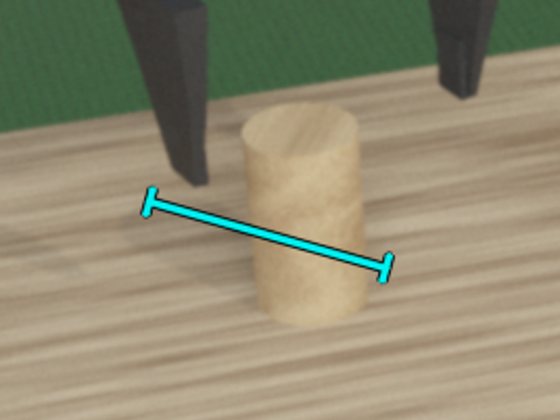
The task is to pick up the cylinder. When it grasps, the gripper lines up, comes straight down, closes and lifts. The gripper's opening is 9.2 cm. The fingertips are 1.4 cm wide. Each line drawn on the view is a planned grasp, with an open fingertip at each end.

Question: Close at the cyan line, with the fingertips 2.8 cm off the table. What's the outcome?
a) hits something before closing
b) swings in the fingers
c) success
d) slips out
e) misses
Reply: c
